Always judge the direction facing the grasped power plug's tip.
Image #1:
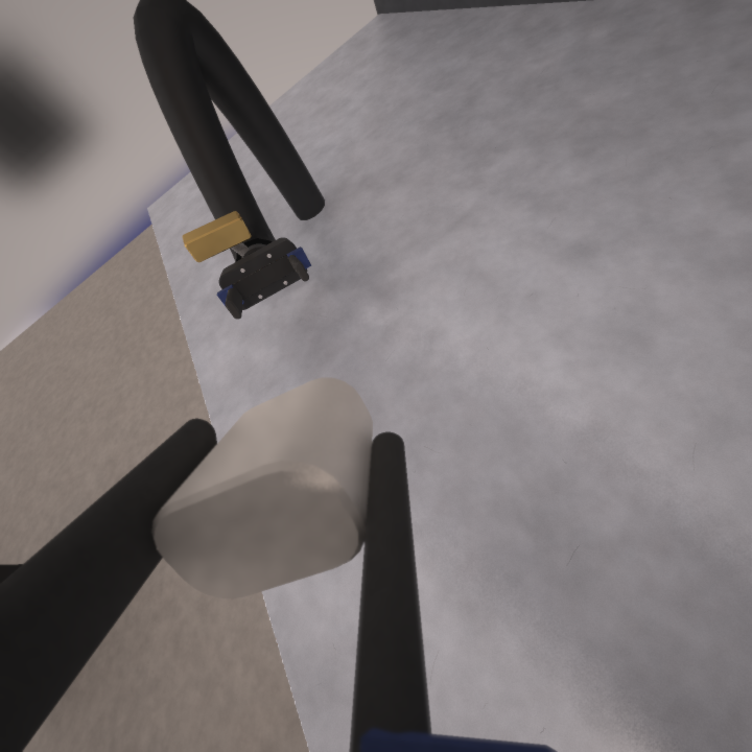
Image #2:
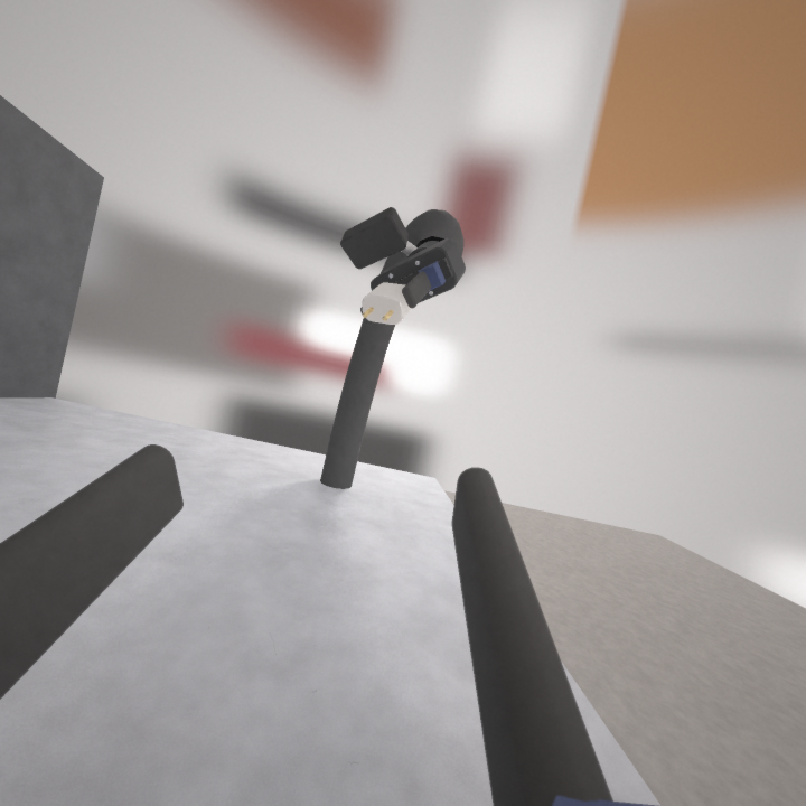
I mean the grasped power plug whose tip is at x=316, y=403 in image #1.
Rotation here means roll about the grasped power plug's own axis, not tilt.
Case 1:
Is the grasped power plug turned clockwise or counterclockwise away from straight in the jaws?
Clockwise
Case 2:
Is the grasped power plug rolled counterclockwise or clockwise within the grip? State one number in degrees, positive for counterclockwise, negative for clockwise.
-29.4
